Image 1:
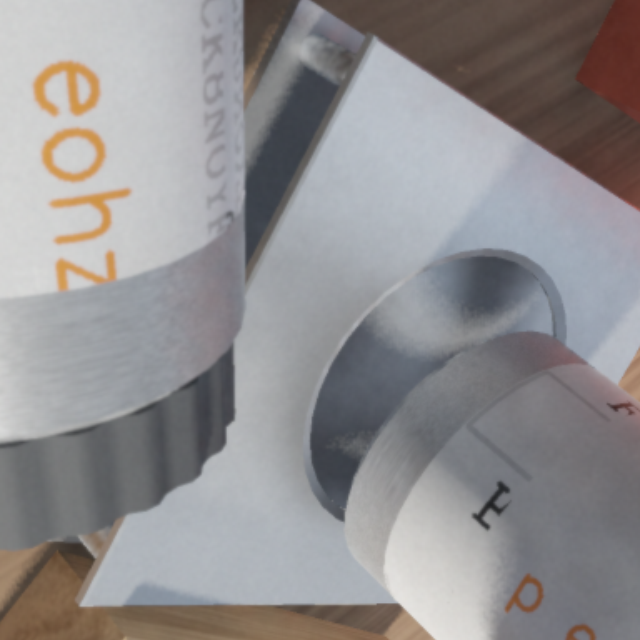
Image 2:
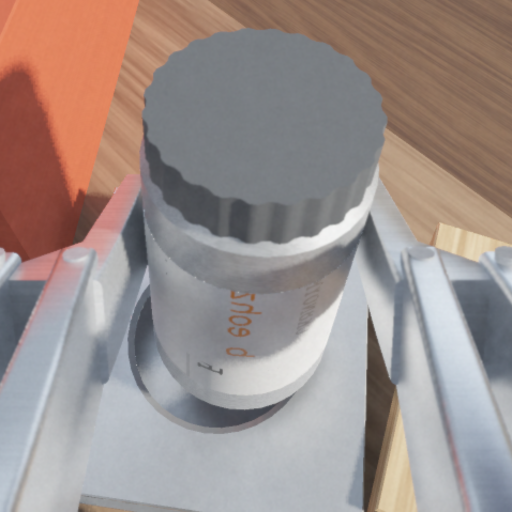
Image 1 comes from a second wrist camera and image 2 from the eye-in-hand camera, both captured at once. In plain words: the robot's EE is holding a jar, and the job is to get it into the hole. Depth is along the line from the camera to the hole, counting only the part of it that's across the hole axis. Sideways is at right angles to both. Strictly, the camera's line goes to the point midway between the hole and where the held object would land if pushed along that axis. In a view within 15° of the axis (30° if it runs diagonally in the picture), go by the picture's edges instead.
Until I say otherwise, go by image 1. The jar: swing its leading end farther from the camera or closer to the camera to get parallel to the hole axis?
Farther

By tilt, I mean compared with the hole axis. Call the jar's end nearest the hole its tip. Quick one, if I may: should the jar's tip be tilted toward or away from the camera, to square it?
Away

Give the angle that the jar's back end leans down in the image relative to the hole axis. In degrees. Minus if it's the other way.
+2

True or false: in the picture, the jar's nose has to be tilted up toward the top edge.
False

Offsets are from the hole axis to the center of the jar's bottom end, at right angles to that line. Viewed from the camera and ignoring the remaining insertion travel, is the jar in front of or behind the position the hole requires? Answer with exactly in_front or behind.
behind

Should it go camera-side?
Yes.
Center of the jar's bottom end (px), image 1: [460, 448]
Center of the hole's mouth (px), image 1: [447, 396]
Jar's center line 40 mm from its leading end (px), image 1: [631, 598]
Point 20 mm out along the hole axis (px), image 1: [524, 457]
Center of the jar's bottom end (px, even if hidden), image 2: [240, 322]
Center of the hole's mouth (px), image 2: [220, 332]
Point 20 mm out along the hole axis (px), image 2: [216, 306]
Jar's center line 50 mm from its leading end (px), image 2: [251, 223]
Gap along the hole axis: 6.9 mm
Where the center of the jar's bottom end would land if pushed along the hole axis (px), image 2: [241, 331]
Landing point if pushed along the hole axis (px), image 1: [435, 427]

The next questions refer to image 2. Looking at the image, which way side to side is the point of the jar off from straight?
Left
